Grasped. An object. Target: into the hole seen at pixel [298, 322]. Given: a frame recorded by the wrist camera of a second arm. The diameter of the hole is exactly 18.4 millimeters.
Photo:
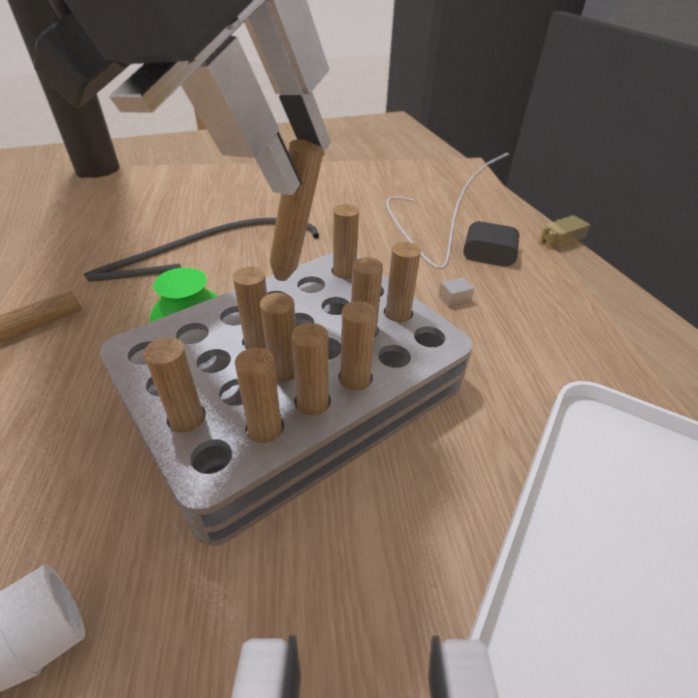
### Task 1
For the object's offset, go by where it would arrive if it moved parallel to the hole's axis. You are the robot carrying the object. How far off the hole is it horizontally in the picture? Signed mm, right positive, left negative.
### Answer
-8.3 mm
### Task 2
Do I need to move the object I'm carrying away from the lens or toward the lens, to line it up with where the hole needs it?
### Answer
I need to move it toward the lens.
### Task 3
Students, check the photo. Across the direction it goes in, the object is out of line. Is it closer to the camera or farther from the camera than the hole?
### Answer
Farther
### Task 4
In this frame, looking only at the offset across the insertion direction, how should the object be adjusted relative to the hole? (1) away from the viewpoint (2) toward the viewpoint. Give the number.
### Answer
2
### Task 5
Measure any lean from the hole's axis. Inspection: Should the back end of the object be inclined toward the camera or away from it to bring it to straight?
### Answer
The back end should be inclined 3° away from the camera.
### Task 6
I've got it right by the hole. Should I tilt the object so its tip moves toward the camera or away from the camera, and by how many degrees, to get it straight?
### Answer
Tip toward the camera, 3°
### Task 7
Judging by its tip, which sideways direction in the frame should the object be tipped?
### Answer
Right
